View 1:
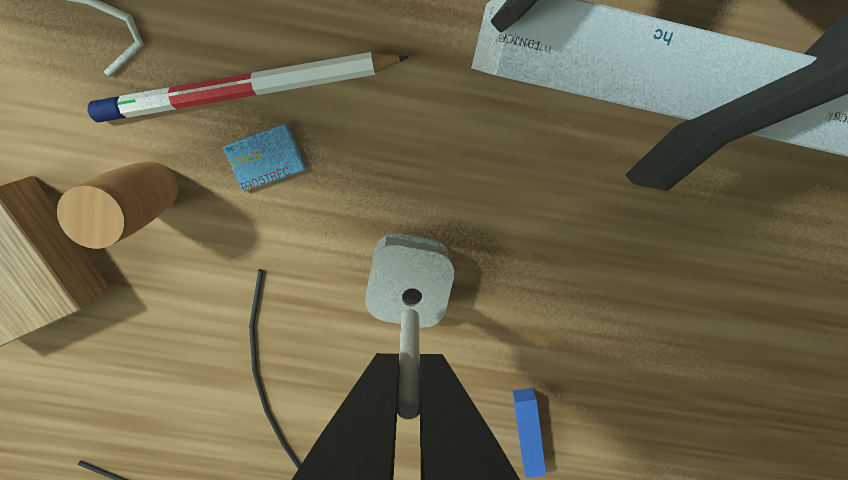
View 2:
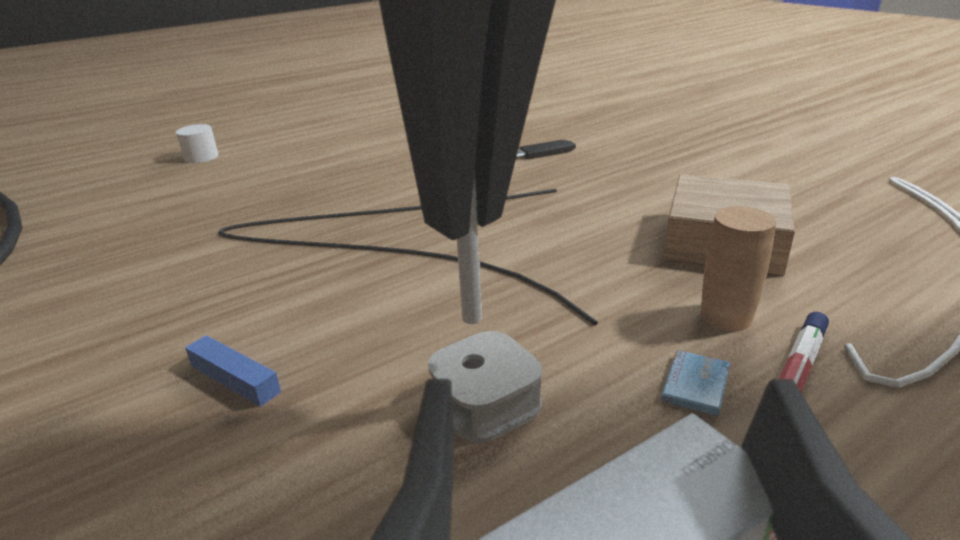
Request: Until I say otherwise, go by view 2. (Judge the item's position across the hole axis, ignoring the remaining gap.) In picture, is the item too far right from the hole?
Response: Yes
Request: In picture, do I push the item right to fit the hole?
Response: No
